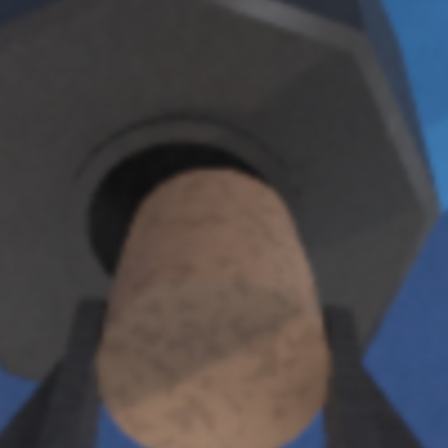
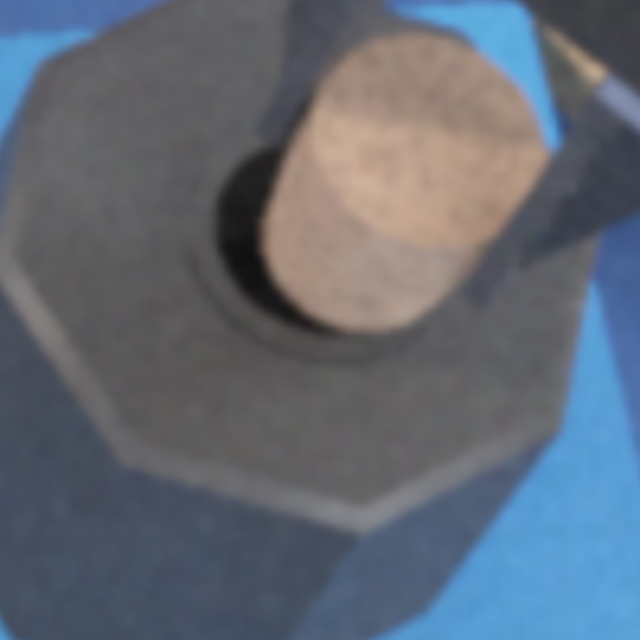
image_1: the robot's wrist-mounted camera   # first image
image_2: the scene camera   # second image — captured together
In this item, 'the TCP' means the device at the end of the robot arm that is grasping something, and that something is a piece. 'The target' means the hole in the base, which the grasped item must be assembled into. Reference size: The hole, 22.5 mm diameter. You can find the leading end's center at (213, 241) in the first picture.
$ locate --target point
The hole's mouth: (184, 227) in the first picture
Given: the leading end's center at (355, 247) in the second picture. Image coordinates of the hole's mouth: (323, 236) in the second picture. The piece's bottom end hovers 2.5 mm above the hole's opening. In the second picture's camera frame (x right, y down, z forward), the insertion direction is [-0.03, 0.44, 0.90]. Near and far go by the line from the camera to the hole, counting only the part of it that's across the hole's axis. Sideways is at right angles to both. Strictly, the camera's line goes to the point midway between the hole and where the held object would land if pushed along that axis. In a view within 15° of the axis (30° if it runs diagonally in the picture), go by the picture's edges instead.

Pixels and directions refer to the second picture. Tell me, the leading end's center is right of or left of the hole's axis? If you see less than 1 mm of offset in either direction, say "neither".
Right

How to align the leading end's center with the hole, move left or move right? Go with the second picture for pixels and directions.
Left

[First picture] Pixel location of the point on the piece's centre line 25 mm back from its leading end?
(213, 373)

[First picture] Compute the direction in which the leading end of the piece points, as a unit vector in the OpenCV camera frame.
[-0.01, -0.49, 0.87]

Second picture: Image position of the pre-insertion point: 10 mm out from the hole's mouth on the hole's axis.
(349, 194)

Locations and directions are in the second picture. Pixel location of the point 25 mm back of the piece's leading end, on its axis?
(428, 141)

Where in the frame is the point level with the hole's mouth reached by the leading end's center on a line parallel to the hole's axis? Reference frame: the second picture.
(349, 257)

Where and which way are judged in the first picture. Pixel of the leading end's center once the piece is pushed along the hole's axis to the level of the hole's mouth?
(213, 229)

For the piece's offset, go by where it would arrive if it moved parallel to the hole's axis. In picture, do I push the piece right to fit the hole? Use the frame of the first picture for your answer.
No

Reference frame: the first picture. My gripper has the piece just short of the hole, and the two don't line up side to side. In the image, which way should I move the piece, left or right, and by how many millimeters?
Left, 3.4 mm
